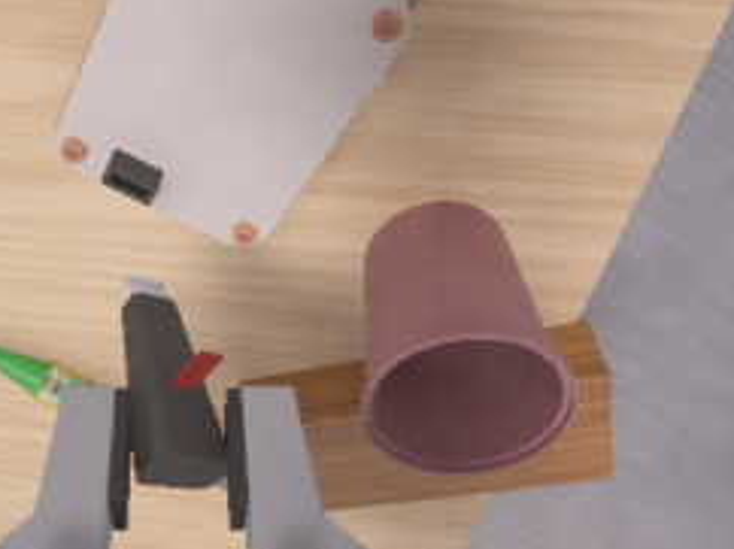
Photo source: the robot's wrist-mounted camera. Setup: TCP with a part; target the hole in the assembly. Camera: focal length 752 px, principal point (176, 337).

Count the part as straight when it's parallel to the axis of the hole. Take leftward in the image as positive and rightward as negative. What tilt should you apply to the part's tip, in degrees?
-20°
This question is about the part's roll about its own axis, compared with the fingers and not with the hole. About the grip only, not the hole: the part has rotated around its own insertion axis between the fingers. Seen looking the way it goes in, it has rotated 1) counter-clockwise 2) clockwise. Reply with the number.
2
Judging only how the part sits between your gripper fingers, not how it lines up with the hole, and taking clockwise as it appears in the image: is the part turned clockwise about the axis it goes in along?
Yes
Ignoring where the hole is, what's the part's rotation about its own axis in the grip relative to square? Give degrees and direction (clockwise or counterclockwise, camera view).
31° clockwise
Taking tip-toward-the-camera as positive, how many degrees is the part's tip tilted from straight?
6 degrees
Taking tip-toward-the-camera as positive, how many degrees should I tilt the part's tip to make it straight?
-6 degrees
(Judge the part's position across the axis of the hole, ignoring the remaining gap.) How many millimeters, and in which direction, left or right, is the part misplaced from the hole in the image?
8 mm, right
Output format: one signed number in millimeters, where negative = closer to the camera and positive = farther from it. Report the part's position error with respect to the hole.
2
